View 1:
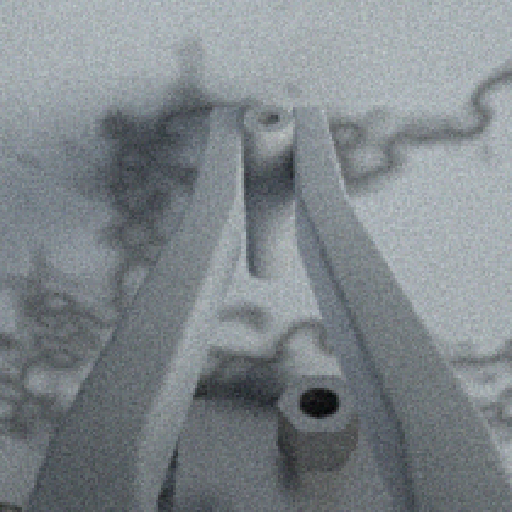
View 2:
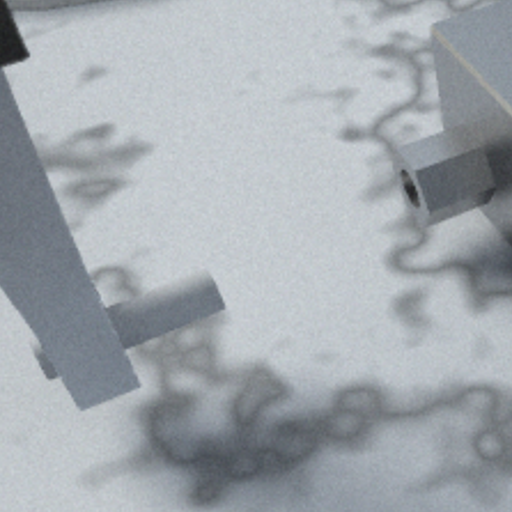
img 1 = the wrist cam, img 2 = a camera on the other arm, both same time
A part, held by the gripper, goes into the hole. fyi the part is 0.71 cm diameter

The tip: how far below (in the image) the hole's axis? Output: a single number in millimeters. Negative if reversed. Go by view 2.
3.8
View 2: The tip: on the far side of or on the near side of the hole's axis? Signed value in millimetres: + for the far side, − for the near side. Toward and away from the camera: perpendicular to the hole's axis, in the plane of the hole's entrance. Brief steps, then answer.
View 2: tip at [216, 288], hole at [410, 189]
View 1: tip at [270, 265], hole at [319, 402]
Let g be the gap along the axis, d the offset away from view 2's camera, and s the offset downward in view 2
s ≈ 3.8 mm
In view 2 it looks 34.5 mm out along the axis: 0.97 g + 0.26 d = 34.5
In view 1 it looks -8.0 mm across the axis (right is positive): 0.7 d - 0.71 s = -8.0
Solving: g = 37.6 mm, d = -7.6 mm
=> -7.6
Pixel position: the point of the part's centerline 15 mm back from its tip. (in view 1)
[268, 190]
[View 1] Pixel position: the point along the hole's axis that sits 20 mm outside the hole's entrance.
[321, 330]
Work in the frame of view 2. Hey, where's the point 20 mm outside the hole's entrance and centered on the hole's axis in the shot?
[304, 229]
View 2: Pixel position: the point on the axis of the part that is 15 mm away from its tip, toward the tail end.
[122, 326]
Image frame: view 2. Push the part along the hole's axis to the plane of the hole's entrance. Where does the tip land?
[429, 205]
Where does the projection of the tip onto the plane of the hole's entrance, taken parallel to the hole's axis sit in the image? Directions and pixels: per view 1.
[272, 413]
